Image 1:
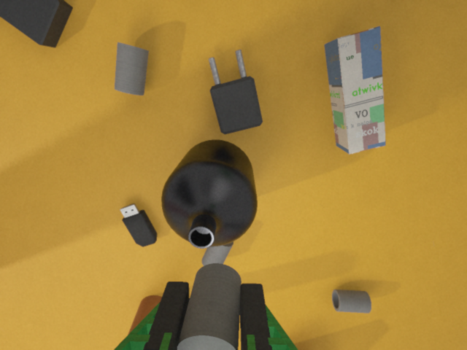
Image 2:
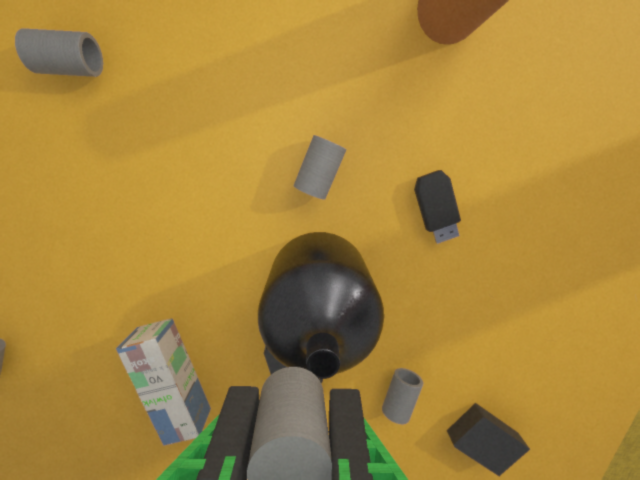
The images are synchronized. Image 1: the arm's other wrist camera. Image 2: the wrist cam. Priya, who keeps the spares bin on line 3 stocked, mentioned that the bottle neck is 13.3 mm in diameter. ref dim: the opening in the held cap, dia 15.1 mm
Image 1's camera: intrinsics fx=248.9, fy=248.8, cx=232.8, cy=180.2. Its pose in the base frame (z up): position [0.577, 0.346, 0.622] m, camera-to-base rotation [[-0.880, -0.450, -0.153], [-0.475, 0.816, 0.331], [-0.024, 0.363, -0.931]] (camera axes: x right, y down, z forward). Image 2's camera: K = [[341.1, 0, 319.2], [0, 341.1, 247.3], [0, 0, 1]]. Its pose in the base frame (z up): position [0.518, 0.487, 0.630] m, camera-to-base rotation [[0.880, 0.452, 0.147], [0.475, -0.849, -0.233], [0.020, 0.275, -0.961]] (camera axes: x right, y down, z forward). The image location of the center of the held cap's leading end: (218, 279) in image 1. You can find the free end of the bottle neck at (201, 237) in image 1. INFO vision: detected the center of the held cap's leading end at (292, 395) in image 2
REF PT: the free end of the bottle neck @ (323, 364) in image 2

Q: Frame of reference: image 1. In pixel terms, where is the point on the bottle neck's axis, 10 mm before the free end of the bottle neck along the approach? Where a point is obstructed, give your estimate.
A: (198, 250)
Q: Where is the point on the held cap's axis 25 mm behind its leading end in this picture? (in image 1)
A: (209, 339)
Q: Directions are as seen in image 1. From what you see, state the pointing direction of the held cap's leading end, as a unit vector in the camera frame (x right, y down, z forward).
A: [0.07, -0.45, 0.89]
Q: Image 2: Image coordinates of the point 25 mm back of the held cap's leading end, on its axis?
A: (290, 457)
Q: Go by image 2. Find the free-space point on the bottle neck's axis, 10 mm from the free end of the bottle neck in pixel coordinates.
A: (324, 381)
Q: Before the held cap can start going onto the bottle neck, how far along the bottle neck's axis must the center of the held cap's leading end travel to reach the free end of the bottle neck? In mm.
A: 23 mm
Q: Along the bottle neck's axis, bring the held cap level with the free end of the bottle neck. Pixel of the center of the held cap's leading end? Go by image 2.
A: (295, 353)
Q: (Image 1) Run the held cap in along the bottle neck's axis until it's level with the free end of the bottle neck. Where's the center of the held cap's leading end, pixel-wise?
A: (221, 246)
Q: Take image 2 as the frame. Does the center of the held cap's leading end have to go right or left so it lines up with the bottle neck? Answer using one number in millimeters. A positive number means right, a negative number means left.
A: 11
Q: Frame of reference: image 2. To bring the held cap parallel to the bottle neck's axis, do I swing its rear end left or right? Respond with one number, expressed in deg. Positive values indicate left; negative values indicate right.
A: 2
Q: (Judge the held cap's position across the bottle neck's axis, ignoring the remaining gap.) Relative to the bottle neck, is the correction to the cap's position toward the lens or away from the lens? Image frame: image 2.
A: Away from the lens
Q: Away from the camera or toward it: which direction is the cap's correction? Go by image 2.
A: Away from the camera.
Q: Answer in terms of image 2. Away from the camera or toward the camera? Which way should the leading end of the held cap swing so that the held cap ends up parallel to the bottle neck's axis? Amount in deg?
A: Toward, 5°
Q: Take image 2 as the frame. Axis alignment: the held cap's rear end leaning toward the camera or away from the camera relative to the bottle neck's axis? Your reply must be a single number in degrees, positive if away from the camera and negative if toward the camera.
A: -5
